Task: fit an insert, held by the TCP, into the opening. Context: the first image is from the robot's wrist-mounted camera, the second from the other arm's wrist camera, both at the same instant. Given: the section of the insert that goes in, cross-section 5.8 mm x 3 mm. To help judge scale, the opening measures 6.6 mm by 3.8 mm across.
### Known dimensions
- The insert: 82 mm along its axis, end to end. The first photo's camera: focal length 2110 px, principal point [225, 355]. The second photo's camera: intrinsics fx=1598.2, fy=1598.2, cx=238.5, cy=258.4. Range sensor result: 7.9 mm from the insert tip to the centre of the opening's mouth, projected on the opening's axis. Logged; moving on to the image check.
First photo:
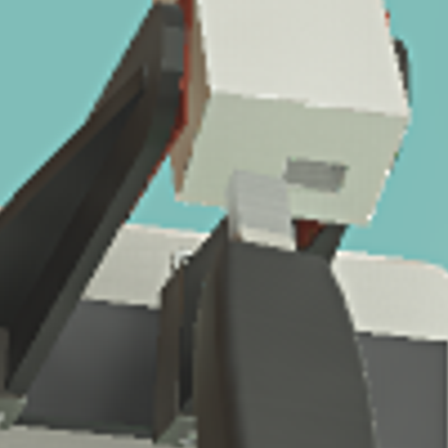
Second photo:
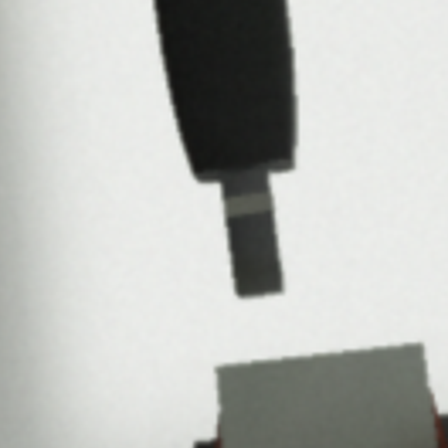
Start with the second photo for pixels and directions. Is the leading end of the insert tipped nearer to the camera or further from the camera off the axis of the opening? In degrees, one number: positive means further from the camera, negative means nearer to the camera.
0.0

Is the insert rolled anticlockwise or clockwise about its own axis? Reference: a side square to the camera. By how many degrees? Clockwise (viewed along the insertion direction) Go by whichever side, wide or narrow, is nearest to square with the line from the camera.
Hard to tell from this view: somewhere between 10.0° clockwise and 22.0° anticlockwise. A closer look or another angle would help.

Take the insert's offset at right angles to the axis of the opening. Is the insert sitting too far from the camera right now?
Yes
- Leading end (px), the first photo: [254, 183]
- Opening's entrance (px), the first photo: [313, 176]
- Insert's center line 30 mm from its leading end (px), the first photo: [279, 386]
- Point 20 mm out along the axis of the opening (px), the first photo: [336, 301]
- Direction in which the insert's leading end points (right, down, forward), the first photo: [-0.07, -0.70, 0.71]
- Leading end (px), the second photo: [261, 296]
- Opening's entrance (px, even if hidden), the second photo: [345, 354]
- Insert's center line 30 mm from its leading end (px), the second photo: [226, 42]
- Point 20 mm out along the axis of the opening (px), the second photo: [324, 176]
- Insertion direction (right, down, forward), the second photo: [0.11, 0.98, -0.15]
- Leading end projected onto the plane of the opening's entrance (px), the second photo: [269, 366]
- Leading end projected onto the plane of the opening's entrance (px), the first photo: [247, 135]
